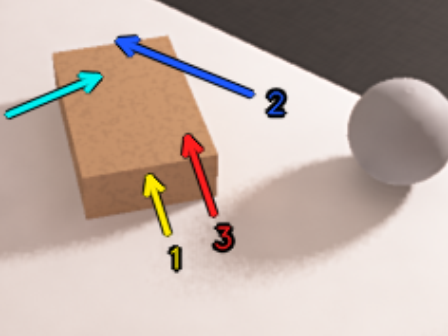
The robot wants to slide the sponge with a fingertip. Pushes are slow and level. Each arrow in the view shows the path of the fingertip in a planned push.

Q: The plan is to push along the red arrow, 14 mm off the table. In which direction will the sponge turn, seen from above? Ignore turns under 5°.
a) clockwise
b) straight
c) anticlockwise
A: c
